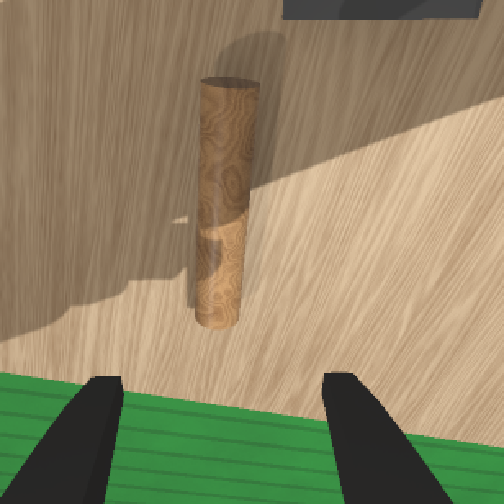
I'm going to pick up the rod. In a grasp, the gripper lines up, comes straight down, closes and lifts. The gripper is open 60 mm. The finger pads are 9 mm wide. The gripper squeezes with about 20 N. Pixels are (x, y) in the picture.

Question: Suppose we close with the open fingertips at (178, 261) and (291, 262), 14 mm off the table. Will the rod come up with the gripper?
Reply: Yes.
